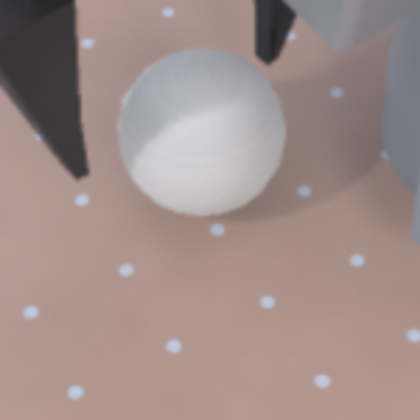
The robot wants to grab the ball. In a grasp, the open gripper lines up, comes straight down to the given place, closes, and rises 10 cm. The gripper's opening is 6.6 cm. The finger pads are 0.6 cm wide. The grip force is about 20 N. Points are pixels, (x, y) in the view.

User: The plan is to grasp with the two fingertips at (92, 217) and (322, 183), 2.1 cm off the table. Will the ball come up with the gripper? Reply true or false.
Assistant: false
